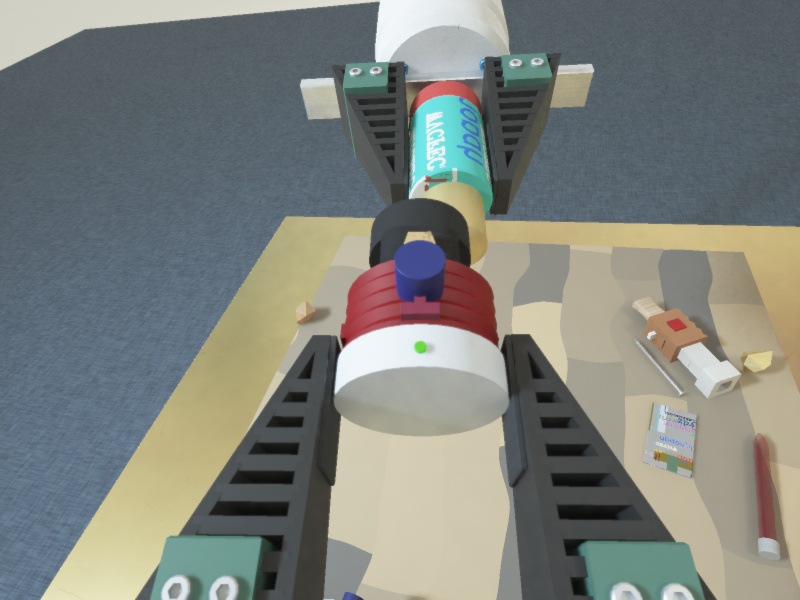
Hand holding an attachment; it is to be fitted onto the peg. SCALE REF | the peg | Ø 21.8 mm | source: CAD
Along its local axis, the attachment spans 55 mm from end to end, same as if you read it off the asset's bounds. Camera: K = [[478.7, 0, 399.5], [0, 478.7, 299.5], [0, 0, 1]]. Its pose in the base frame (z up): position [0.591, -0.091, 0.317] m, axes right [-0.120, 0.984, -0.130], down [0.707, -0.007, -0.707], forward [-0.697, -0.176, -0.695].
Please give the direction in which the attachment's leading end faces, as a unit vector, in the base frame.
[-0.98, -0.08, 0.17]
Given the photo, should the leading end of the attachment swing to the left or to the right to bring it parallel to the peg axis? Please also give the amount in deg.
0 deg
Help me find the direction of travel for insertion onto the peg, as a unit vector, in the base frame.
[-0.98, -0.08, 0.17]
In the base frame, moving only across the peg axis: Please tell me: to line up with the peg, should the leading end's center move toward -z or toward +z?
-z
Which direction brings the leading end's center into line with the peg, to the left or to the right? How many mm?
10 mm right
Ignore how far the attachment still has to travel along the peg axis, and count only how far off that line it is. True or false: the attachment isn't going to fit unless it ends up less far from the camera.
False
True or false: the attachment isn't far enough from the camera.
True
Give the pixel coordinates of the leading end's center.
[419, 233]
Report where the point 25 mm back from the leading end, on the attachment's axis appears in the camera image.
[420, 302]
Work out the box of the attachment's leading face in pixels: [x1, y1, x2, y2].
[371, 197, 468, 264]
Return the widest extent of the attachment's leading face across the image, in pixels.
97
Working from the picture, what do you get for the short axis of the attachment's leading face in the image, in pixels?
67
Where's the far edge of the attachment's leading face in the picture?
[422, 264]
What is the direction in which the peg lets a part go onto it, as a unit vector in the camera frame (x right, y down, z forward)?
[0.02, -0.82, 0.58]
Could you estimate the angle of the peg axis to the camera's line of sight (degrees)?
49
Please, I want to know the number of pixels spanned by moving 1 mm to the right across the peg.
3.2
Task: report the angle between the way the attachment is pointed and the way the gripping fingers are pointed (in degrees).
1
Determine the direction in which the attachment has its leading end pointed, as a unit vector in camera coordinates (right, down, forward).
[0.02, -0.82, 0.58]
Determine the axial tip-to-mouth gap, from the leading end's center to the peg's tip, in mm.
1
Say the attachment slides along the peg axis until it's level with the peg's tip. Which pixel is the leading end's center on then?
[419, 230]
